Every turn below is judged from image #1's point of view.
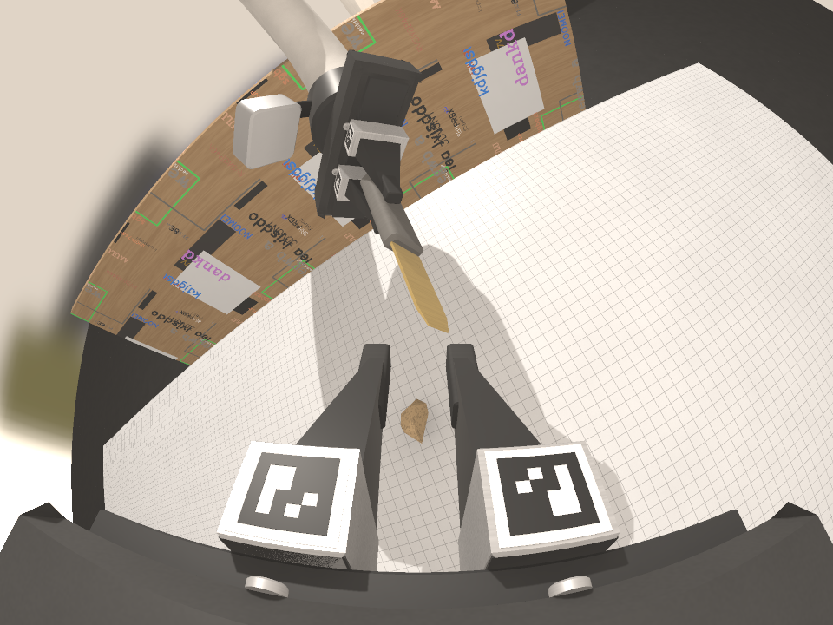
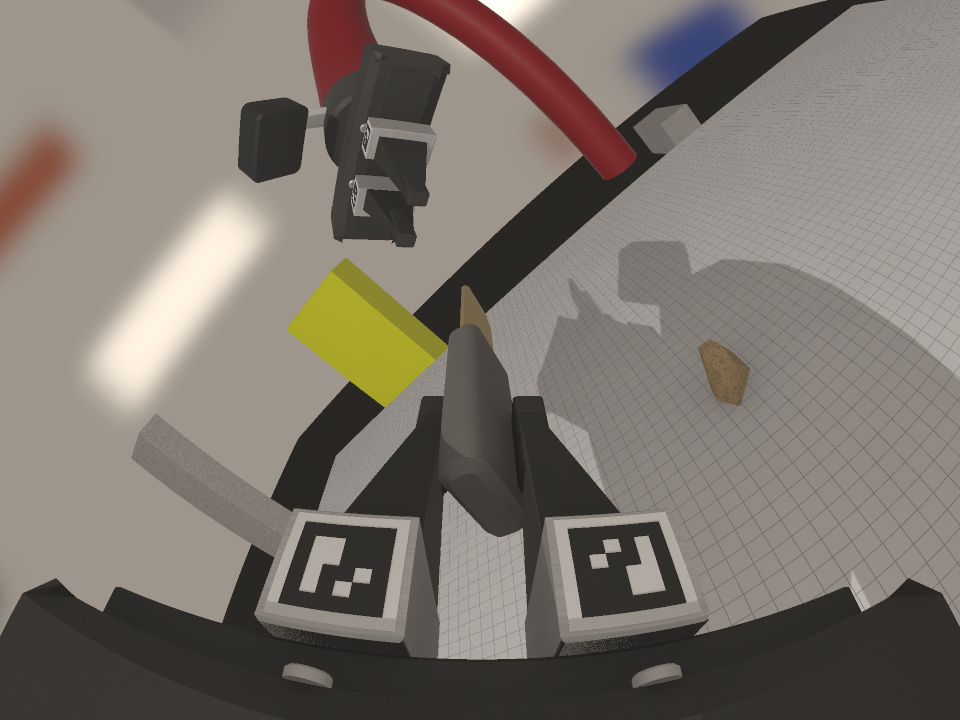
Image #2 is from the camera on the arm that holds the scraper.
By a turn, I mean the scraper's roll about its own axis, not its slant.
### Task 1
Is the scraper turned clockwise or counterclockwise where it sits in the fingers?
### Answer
clockwise
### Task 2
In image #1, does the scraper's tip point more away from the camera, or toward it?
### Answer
toward
